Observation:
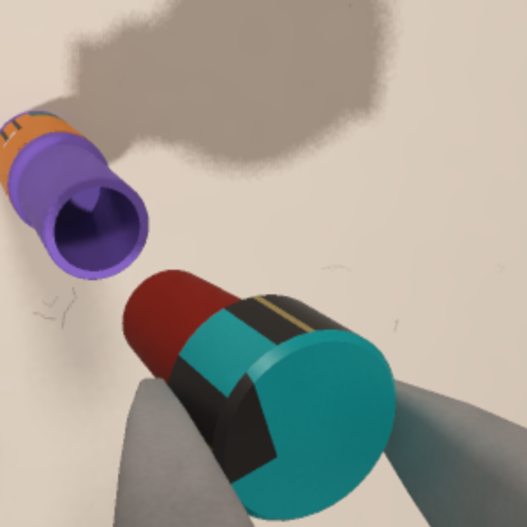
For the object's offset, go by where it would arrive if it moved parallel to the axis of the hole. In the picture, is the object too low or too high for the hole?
It's too low in the picture.
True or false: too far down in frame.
True
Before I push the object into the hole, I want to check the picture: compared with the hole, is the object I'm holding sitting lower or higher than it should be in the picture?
lower
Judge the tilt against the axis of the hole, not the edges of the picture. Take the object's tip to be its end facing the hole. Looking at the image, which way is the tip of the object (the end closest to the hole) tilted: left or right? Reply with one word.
left
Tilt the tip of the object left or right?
Right
